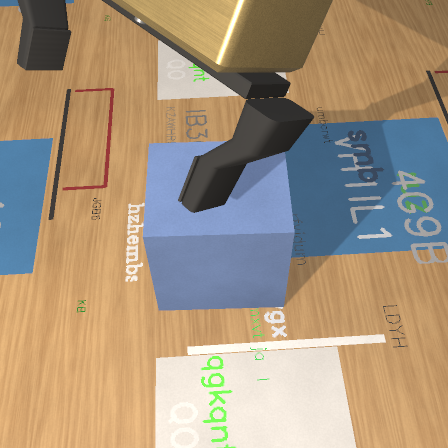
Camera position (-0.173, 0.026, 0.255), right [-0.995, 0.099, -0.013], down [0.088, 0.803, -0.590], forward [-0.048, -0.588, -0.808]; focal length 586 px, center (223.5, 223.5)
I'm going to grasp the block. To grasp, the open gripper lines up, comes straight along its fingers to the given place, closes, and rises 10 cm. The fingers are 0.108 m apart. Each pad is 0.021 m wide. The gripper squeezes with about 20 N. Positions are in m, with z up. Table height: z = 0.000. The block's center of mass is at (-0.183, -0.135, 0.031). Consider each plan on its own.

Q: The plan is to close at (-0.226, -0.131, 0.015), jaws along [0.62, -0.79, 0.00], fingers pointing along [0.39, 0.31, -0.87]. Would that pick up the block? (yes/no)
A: no

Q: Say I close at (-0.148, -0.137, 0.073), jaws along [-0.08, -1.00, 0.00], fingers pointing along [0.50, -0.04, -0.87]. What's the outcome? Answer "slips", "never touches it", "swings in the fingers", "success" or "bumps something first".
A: never touches it
